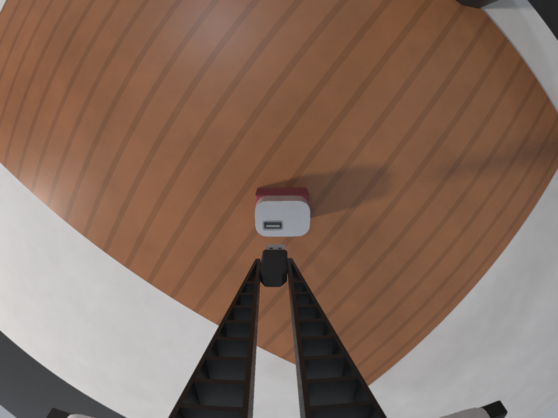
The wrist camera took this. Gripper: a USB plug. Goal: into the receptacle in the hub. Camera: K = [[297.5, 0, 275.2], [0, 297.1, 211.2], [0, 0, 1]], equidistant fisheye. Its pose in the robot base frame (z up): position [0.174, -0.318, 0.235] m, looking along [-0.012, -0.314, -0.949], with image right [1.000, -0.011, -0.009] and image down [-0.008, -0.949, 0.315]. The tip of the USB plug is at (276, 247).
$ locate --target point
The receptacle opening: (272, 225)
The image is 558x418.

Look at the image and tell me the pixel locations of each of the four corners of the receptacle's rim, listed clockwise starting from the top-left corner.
(263, 222), (281, 221), (281, 228), (264, 228)
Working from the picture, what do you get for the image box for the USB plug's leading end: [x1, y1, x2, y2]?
[266, 244, 285, 250]
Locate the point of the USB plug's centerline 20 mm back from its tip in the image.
(274, 263)
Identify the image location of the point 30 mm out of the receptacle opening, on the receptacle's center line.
(272, 242)
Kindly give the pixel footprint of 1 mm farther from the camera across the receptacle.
1.3
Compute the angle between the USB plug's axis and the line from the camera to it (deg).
27
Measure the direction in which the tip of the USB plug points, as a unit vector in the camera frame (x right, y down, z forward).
[0.04, -0.34, 0.94]
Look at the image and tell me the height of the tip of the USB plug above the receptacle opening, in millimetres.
29
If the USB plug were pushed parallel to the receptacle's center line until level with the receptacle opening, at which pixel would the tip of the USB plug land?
(276, 229)
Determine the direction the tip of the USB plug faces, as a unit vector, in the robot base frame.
[0.04, 0.03, -1.00]
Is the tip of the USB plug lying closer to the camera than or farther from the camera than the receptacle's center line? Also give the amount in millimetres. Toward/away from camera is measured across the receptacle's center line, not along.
3 mm farther
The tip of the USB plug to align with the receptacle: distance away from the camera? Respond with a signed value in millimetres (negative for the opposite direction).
-3
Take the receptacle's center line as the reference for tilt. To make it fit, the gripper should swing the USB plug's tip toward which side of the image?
Left
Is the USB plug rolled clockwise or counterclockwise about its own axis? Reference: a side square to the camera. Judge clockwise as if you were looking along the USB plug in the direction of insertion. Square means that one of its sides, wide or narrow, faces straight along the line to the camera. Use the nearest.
counterclockwise
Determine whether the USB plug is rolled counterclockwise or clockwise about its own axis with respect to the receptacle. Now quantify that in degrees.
0 degrees
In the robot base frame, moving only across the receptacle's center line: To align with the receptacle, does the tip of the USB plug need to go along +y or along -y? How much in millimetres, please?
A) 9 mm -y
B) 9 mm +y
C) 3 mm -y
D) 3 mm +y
D
